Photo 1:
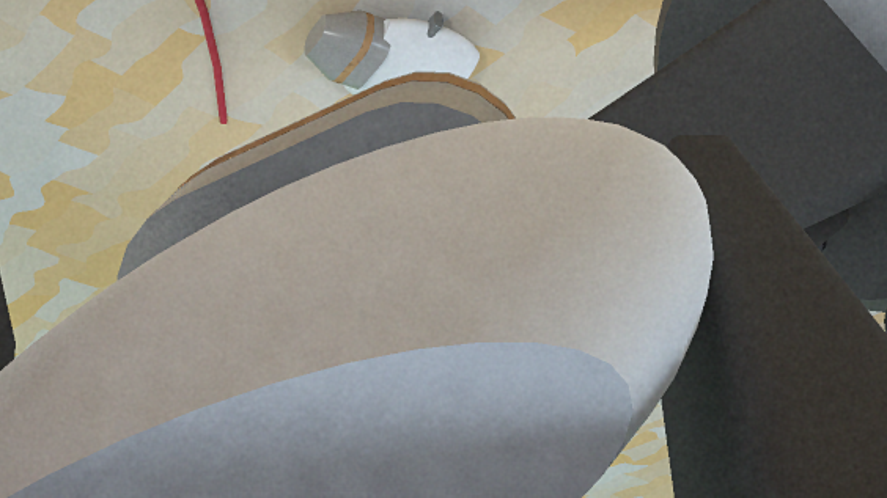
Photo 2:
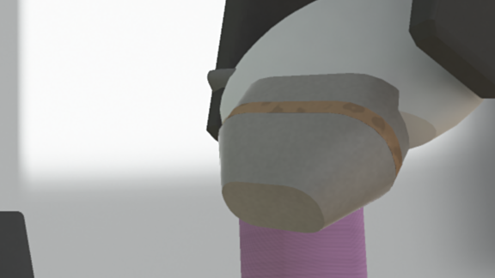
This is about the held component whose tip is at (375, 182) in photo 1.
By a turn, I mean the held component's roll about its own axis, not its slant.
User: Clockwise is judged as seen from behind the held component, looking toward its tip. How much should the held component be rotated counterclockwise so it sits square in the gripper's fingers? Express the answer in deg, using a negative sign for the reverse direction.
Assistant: -24.5
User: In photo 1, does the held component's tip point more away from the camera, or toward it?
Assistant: Away
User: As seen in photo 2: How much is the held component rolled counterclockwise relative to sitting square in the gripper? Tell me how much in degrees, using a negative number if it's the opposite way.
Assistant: -24.5
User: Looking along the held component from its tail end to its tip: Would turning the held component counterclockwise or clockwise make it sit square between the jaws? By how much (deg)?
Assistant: Clockwise, 24.5 degrees
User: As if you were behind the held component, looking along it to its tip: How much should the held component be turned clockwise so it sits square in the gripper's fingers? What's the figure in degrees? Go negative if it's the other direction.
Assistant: 24.5
